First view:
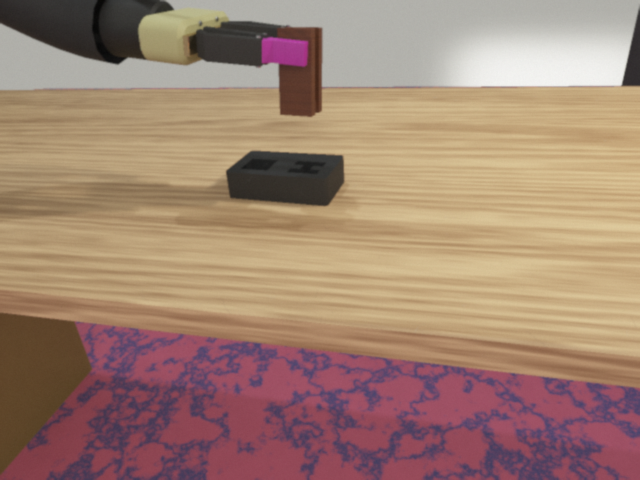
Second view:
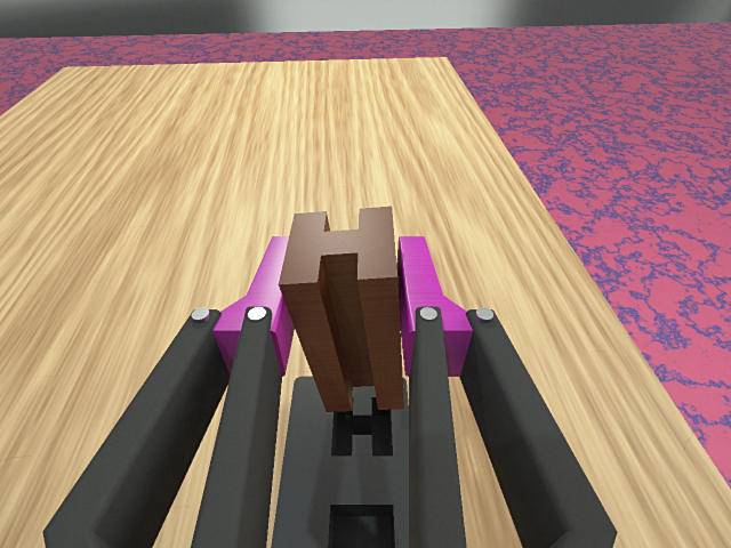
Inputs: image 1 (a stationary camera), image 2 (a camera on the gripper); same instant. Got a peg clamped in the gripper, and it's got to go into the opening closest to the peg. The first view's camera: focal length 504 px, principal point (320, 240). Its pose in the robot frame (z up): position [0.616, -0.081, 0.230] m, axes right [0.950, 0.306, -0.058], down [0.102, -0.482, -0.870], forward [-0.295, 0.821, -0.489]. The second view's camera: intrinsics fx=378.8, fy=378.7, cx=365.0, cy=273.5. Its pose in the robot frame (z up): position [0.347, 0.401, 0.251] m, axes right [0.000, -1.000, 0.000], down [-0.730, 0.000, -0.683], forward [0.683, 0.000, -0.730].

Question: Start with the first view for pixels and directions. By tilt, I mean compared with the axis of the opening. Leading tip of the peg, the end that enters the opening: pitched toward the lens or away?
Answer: Toward the lens
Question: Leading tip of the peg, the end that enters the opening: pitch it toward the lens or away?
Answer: Away
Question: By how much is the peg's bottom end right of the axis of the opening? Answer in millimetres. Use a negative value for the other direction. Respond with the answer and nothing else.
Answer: -1
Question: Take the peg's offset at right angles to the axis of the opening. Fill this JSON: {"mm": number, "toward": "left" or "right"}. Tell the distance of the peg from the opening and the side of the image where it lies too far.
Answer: {"mm": 1, "toward": "left"}
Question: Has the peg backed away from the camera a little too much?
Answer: No
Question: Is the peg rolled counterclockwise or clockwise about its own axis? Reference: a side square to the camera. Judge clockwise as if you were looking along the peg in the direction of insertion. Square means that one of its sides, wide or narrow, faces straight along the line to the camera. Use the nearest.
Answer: Clockwise
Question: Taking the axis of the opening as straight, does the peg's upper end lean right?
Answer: Yes
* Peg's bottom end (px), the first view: (301, 112)
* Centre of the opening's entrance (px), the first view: (306, 167)
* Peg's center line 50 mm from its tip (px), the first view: (300, 61)
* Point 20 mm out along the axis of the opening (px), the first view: (305, 149)
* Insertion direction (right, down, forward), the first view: [0.06, 0.87, 0.49]
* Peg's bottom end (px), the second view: (365, 375)
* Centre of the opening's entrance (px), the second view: (362, 425)
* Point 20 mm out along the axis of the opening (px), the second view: (362, 410)
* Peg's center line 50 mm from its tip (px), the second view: (352, 305)
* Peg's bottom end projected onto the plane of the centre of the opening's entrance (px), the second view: (365, 426)
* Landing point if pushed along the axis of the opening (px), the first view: (305, 167)
